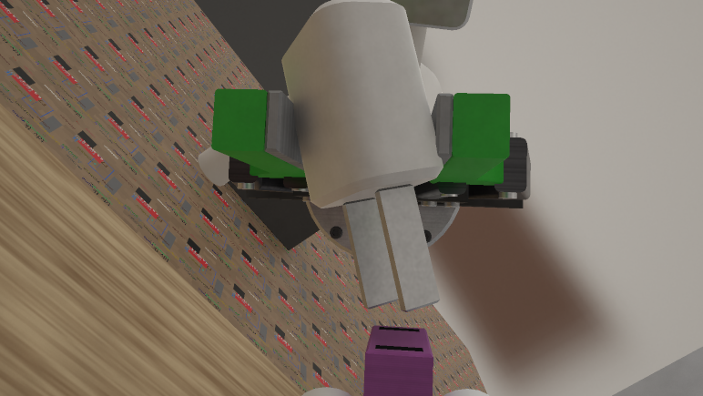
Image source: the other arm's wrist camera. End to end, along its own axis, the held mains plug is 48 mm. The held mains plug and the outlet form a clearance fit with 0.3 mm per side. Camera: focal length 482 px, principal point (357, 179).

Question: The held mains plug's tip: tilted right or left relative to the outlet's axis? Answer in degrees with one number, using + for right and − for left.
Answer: 15
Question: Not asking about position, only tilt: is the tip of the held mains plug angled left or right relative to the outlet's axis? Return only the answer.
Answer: Right
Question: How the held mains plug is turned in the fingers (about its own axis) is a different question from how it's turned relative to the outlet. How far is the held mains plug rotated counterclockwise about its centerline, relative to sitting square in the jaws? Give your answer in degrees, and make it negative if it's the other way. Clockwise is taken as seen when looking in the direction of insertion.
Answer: 31
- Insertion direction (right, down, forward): [-0.04, 1.00, -0.09]
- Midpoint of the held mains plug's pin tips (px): (400, 306)
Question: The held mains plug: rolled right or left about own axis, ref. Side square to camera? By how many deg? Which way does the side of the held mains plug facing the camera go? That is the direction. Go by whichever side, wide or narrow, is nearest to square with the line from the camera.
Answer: 29° right
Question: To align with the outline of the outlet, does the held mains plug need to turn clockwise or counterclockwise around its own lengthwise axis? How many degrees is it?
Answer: 31° clockwise
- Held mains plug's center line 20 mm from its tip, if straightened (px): (404, 184)
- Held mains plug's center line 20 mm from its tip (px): (373, 187)
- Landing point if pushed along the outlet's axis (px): (399, 334)
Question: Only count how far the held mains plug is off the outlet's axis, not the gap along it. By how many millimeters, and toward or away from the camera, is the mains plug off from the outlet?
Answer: 2.6 mm away from the camera.
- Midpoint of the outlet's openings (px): (399, 337)
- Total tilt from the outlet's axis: 15°
